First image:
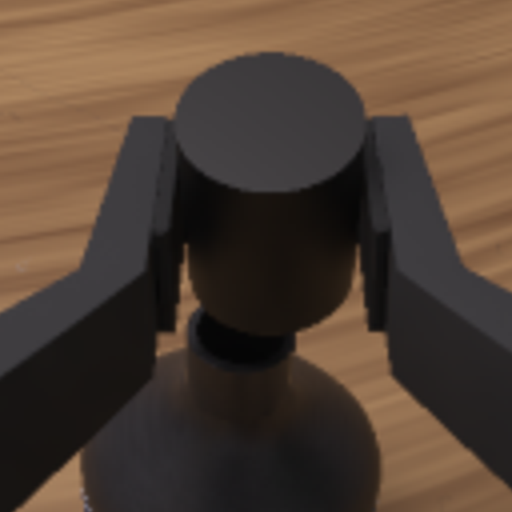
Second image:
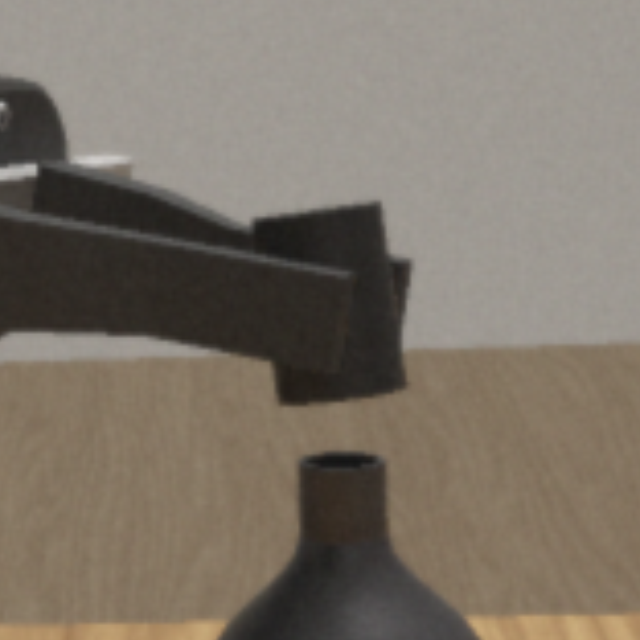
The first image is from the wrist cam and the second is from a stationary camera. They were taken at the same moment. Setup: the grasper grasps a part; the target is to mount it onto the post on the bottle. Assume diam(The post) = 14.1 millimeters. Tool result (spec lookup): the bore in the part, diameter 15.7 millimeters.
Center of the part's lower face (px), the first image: (271, 269)
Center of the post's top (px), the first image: (241, 330)
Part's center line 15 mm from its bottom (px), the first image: (270, 198)
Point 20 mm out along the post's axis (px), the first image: (249, 228)
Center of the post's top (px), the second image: (341, 460)
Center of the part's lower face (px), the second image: (342, 396)
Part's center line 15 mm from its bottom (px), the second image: (328, 301)
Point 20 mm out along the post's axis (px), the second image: (337, 335)
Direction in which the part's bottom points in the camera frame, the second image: [0.14, 0.99, -0.01]
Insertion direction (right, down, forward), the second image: [0.05, 0.99, 0.12]
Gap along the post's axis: 10.9 mm
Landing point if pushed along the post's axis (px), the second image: (344, 464)
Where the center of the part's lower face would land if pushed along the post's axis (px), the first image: (266, 322)

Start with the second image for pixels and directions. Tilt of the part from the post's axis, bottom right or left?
Right

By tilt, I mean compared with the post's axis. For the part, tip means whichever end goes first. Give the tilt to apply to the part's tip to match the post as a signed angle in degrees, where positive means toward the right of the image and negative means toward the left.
-6°

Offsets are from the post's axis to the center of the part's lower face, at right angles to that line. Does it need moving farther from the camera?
Yes.

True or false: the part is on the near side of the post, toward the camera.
True

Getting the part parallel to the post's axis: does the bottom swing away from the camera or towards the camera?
Away

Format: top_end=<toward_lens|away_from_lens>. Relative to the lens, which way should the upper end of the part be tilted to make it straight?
top_end=toward_lens
